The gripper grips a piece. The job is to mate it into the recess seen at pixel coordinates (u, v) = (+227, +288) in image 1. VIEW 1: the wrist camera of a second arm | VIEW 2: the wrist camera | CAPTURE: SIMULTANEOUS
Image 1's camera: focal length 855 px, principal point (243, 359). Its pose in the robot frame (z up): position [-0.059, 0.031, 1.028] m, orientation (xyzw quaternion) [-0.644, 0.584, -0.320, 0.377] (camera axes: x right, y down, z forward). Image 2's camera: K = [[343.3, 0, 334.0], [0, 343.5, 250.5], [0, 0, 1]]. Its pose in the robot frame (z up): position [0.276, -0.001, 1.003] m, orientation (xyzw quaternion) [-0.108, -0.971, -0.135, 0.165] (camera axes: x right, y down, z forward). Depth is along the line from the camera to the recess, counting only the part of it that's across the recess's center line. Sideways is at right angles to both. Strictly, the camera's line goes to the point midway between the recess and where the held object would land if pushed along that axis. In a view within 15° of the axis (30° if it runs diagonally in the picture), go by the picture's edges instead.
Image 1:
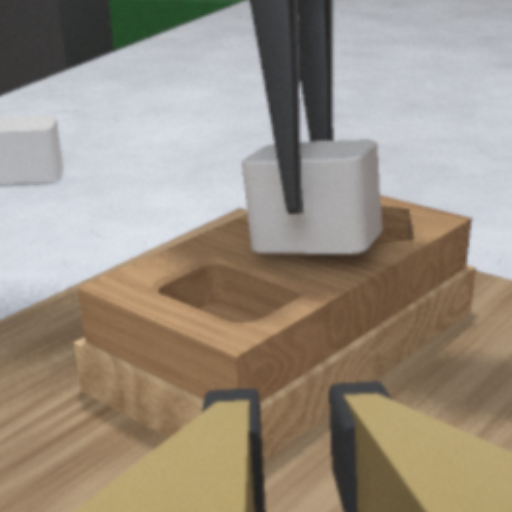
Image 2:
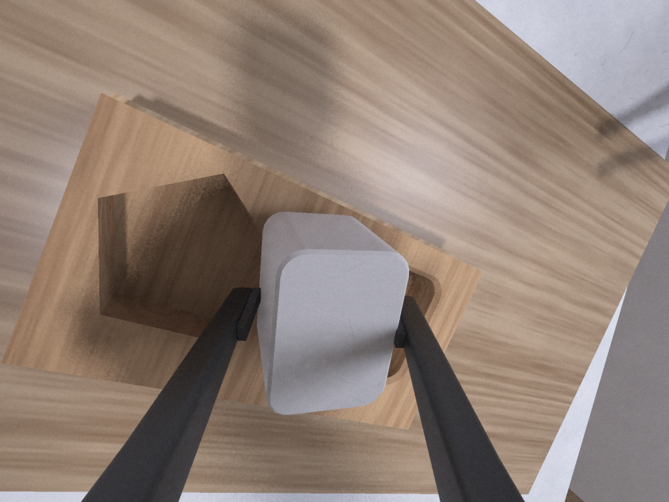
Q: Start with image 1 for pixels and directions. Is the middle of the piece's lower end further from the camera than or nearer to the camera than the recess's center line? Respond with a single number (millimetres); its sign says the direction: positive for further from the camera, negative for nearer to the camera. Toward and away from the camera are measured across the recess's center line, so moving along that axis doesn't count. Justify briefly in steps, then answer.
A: Image 1: leading end at (317, 241), recess at (227, 288)
Image 2: leading end at (308, 279), recess at (388, 324)
Let g be the gap along the axis, d the offset away from image 1's camera, and s the offset to the right in image 1
s ≈ 34.2 mm
In image 1 it looks 16.8 mm out along the axis: 0.9 g + 0.44 d - 0.03 s = 16.8
In image 2 it looks 6.0 mm across the axis (down is positive): 0.86 d - 0.52 s = 6.0
Solving: g = 6.3 mm, d = 27.7 mm
=> 27.7

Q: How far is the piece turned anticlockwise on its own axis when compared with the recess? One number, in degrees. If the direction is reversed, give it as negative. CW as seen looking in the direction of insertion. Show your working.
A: Across its leading end, its midline runs from (264, 240) to (373, 241)
Matched to the recess, that would run from (274, 235) to (364, 247)
So it's rolled about 20° anticlockwise
=> 20

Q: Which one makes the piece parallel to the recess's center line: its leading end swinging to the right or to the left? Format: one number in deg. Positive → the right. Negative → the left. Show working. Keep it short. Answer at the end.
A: Leading end at (317, 241)
30 mm back along its center line: (310, 164)
If it were straight, that would be at (318, 166)
The difference has a component of 7.6 px to the left
At about 2.68 px/mm, that's 7.6 / 2.68 = 2.8 mm
Its rear end leans asin(2.8 / 30) = 5° that way, so its leading end points to the right
=> -5

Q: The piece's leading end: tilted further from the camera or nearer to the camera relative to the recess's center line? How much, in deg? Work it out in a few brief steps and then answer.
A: If it were straight, the piece would be seen about 67° from end-on
It's seen about 73° from end-on
Its rear end leans 73 - 67 = 6° further from the camera, so its leading end points nearer to the camera
=> nearer, 6 degrees
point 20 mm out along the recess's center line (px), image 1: (225, 237)
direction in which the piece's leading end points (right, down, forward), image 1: [0.12, 0.90, 0.41]
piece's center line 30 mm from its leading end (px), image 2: (332, 327)
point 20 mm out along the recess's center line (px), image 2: (416, 348)
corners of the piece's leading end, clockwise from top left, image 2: (266, 212), (361, 218), (343, 333), (258, 337)
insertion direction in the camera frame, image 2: [-0.35, -0.23, 0.91]
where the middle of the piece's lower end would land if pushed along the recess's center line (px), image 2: (303, 273)
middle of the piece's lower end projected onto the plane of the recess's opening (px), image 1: (317, 256)
